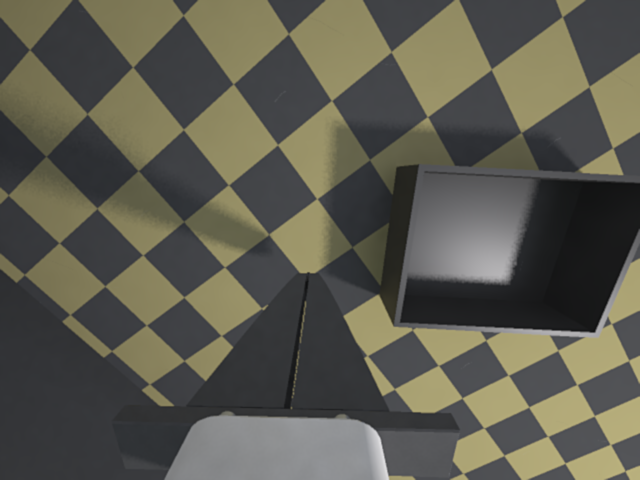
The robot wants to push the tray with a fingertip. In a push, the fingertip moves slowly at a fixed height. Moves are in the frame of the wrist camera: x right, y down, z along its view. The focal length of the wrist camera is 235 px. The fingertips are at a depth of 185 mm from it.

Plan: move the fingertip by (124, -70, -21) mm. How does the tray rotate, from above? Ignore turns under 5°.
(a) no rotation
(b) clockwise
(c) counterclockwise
b
